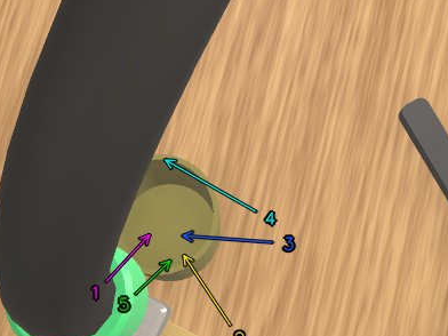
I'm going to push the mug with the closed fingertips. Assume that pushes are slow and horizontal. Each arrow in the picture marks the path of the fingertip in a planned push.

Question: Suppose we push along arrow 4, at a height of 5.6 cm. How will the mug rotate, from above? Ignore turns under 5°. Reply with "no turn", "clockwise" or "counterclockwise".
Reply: counterclockwise

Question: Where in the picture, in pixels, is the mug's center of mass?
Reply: (159, 217)

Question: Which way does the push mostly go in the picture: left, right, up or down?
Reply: left
